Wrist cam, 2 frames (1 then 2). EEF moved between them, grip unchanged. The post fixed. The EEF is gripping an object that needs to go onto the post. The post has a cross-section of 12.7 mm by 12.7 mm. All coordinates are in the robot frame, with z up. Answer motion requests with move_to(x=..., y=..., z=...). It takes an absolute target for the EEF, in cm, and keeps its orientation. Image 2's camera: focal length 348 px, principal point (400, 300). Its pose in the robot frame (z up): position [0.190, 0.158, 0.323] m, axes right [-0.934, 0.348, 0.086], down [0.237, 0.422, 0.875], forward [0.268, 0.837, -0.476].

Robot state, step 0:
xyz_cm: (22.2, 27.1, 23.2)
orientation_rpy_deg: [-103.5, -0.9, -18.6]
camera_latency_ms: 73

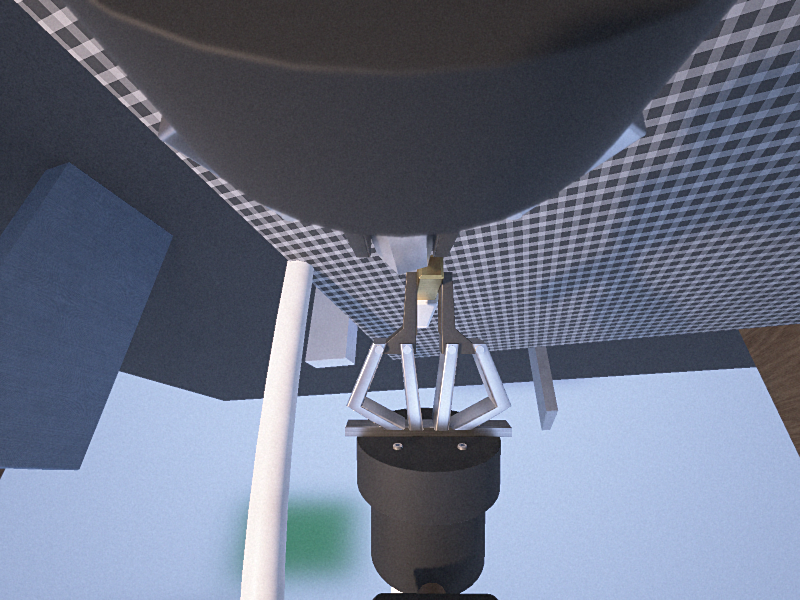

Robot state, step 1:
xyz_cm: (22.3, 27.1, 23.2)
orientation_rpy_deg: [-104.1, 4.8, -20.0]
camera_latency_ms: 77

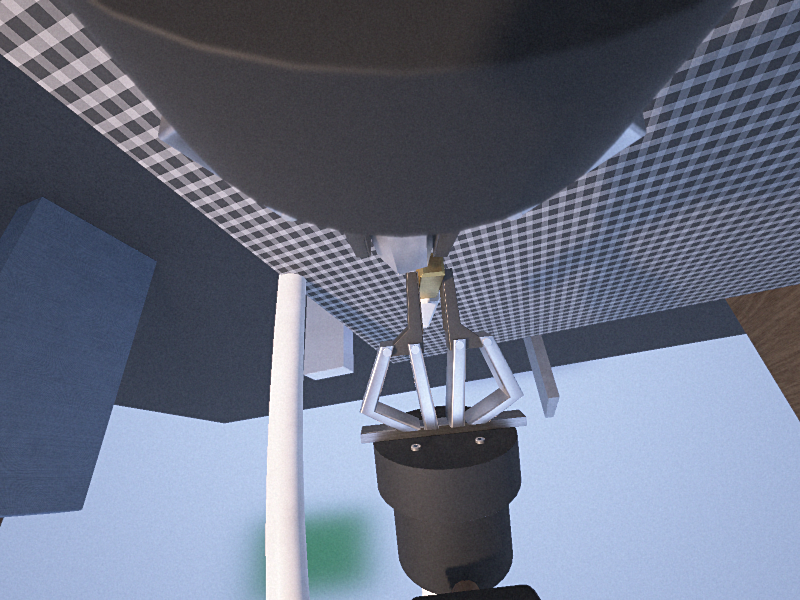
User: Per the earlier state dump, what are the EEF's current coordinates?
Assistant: (22.3, 27.1, 23.2)
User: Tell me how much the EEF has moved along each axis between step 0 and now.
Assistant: (0.1, 0.0, 0.0)
